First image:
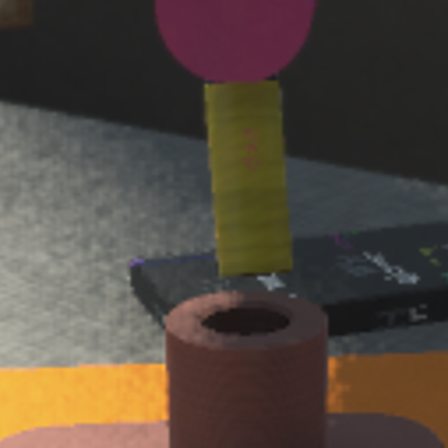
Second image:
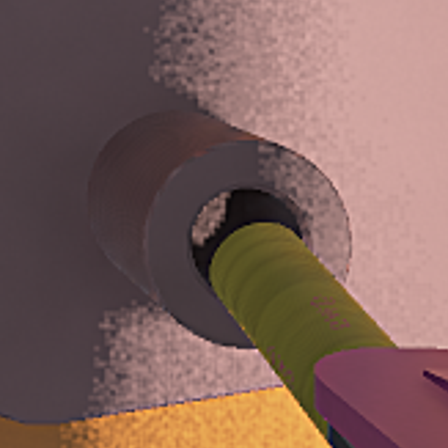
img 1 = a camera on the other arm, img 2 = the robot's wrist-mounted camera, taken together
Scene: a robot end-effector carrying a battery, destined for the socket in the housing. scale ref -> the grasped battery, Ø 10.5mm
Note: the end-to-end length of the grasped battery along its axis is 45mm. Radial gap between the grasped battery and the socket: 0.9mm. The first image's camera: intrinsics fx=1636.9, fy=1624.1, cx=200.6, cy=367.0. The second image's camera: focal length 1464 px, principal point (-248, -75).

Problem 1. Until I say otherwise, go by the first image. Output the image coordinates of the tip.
(256, 274)
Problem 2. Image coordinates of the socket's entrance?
(246, 317)
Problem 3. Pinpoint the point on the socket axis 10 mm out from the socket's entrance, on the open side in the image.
(245, 251)
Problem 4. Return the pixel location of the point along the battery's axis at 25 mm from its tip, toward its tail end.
(242, 97)
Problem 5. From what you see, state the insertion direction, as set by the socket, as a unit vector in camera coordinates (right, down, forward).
[0.02, 0.92, 0.39]
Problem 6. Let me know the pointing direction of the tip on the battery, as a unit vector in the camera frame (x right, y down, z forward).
[0.08, 0.99, 0.09]
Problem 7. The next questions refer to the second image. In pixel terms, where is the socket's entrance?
(249, 245)
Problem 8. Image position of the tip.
(256, 265)
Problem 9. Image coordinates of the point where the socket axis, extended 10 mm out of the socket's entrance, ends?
(282, 266)
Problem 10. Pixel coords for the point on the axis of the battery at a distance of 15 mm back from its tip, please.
(322, 344)
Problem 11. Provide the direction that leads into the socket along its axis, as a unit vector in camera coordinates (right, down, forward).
[0.00, 0.00, 1.00]
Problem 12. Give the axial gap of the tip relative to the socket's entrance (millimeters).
6 mm
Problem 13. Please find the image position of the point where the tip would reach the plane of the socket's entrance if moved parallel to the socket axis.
(236, 252)
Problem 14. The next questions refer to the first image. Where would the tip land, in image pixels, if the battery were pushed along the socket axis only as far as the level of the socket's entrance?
(256, 315)
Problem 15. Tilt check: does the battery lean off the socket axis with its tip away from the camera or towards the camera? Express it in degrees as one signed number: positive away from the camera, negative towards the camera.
-17.5
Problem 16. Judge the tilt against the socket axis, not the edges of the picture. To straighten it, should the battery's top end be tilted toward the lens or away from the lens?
Toward the lens, 17.5 degrees.
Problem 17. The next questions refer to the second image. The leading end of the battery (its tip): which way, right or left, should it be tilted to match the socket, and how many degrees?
Right, 5.2°
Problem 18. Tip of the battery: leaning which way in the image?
Left
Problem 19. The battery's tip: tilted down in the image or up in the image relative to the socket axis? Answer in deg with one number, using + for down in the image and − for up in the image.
-17.0
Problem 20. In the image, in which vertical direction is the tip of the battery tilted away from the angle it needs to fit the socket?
Up
